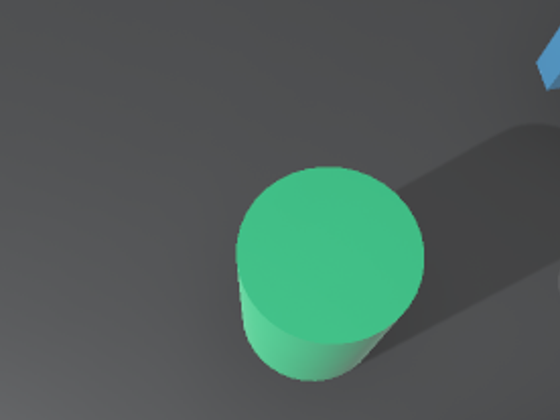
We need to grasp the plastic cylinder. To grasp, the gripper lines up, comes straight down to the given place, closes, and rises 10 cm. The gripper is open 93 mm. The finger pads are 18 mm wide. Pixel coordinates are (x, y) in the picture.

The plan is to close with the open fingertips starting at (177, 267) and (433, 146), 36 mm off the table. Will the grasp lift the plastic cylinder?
No.
